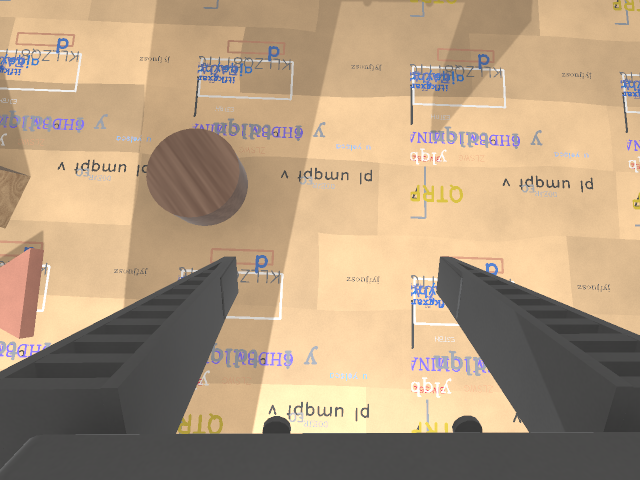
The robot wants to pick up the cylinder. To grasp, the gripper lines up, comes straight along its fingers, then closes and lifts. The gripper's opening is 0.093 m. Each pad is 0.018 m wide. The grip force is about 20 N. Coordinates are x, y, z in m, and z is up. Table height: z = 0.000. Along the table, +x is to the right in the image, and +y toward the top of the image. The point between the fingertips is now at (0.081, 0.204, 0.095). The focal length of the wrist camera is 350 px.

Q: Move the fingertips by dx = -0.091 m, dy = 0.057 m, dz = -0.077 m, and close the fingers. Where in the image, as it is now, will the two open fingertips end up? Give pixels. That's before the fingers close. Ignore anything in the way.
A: (134, 198) and (267, 199)

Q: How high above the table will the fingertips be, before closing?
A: 0.018 m

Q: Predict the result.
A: It's held firmly, and lifts cleanly.
